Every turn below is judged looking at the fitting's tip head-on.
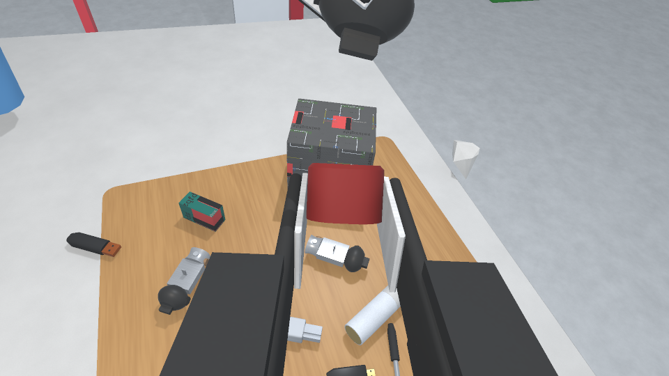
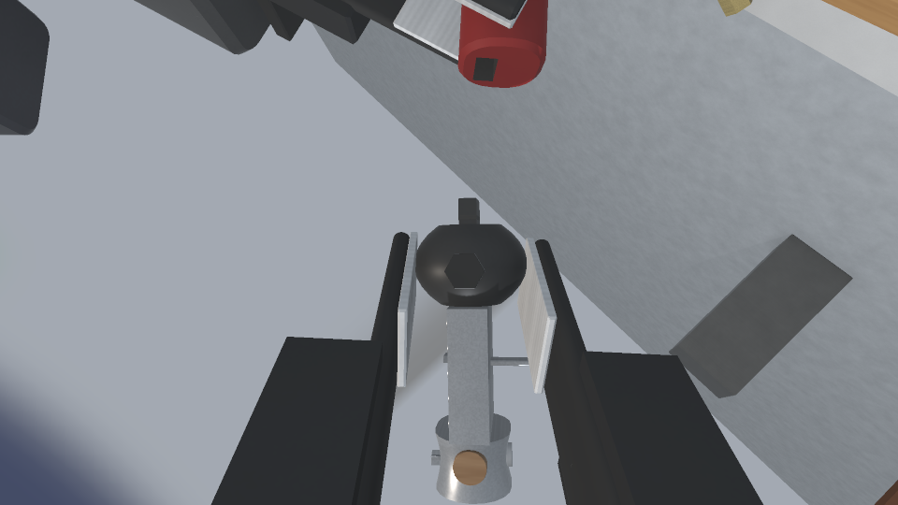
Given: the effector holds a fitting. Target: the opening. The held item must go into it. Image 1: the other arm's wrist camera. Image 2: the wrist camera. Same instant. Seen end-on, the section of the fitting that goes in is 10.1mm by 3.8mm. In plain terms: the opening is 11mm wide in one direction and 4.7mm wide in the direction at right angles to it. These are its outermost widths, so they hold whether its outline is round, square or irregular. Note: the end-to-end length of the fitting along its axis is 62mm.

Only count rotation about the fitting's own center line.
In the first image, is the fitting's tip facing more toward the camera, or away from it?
Toward

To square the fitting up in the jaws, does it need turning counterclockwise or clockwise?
Counterclockwise
